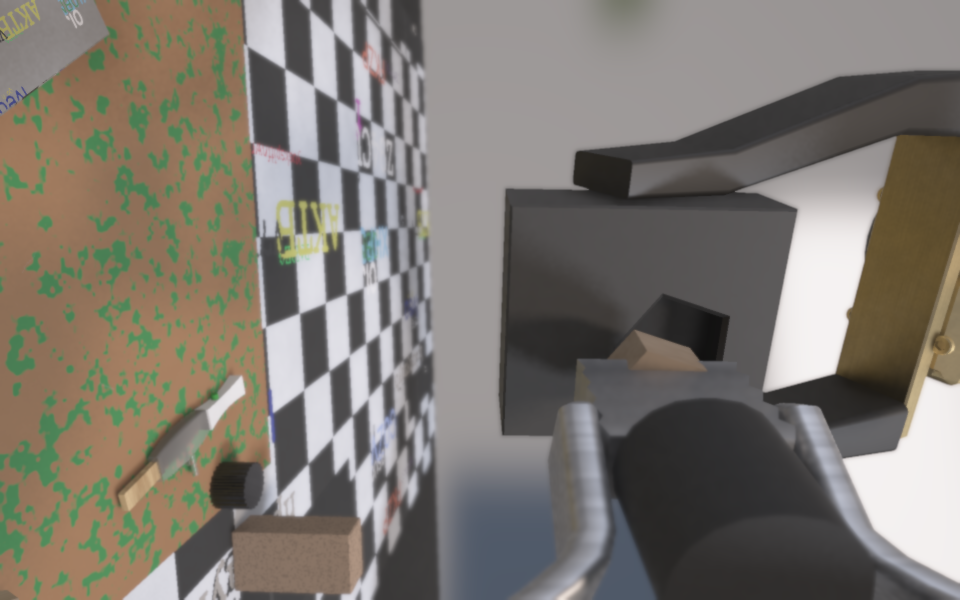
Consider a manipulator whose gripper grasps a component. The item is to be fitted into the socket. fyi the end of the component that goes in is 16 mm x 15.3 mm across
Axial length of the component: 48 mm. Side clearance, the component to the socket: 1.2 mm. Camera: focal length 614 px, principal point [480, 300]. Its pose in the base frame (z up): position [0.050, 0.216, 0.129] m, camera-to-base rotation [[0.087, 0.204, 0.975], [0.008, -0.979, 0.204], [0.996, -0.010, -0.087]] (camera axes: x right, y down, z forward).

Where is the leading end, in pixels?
[643, 372]

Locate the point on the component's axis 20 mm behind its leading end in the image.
[679, 436]

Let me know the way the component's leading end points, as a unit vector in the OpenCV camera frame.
[0.00, -0.33, 0.94]

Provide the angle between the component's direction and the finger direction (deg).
28

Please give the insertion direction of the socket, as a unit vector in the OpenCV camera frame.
[-0.01, -0.34, 0.94]

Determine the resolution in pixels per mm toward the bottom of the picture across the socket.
5.2

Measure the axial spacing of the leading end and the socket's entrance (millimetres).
5

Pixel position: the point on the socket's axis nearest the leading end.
[684, 363]

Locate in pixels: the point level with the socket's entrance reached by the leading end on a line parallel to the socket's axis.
[635, 358]

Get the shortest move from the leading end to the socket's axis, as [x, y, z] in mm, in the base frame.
[-0.2, 1.5, 6.8]

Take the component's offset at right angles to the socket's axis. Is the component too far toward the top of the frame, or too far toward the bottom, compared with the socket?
Too far toward the bottom

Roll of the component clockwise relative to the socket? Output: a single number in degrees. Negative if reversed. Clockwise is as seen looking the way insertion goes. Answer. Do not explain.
0

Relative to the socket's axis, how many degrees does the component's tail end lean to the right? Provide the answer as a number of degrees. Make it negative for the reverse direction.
-1

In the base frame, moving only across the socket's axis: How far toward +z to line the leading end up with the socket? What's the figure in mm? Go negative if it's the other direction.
7

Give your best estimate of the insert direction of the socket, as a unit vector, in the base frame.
[0.85, 0.52, -0.09]

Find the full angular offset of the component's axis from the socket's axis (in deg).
1
